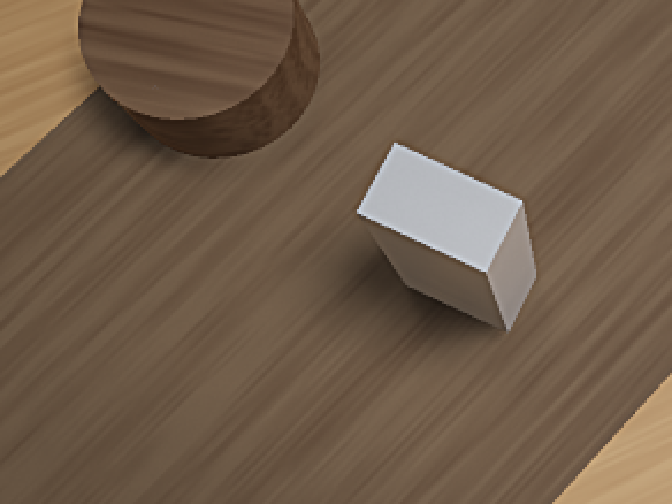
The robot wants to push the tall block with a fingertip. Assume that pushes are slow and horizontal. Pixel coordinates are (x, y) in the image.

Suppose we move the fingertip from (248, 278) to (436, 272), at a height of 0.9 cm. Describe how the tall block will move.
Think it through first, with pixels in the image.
In the image, it goes mostly right.
The center of mass is at (457, 248). Projected to the push's height, it's at (468, 272).
The push's line passes through the center of mass.
Pushing right, through the center of mass, slides it with almost no turn.
Answer: It slides along with almost no turn.
